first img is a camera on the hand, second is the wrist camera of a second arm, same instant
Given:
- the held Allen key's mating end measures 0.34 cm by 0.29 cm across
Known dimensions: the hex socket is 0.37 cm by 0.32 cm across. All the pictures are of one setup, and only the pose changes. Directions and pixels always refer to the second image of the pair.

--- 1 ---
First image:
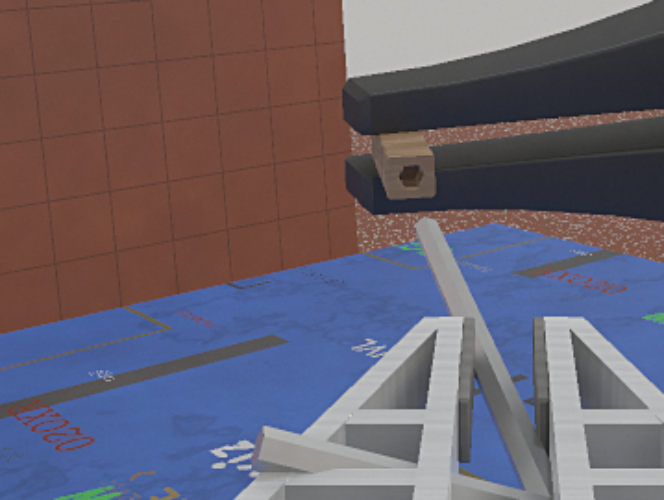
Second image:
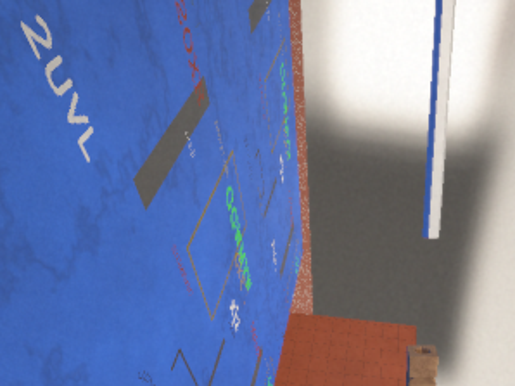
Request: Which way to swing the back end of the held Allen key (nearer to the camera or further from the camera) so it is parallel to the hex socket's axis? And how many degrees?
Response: 0°

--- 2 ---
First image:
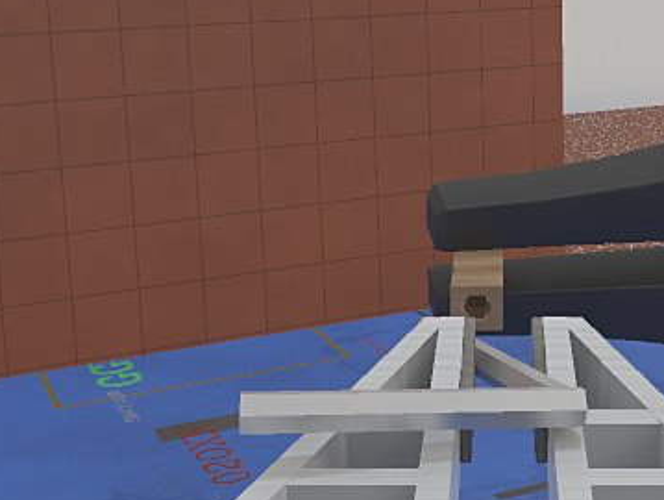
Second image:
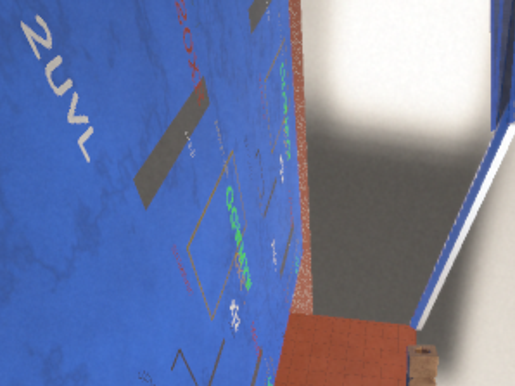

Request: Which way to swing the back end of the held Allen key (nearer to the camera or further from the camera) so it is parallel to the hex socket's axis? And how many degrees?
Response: 10° further

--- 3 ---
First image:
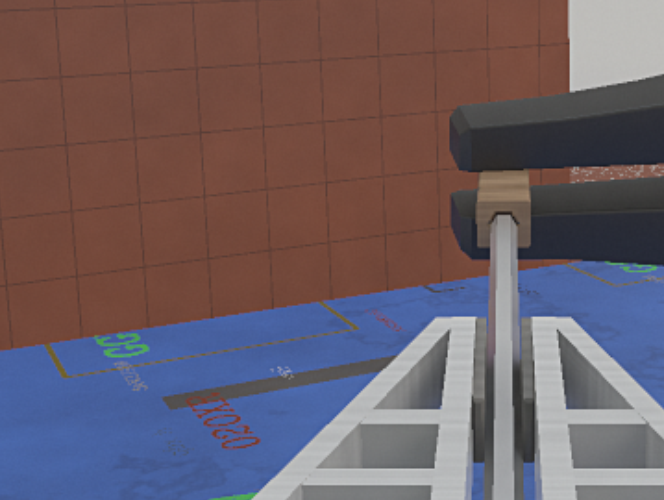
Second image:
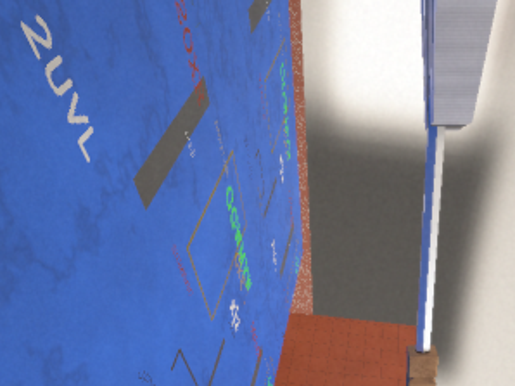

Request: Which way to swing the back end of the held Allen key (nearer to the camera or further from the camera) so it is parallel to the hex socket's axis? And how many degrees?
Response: 0°
